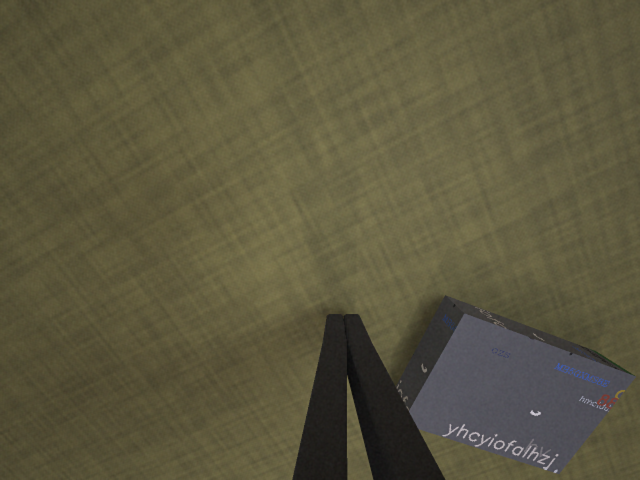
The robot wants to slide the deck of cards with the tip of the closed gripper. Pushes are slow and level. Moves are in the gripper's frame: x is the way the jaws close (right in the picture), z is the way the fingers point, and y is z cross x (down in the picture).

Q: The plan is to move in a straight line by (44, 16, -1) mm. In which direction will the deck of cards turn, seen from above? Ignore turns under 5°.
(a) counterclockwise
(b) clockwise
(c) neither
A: c

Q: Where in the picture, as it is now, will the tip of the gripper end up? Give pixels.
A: (439, 363)

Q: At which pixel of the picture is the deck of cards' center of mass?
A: (502, 386)
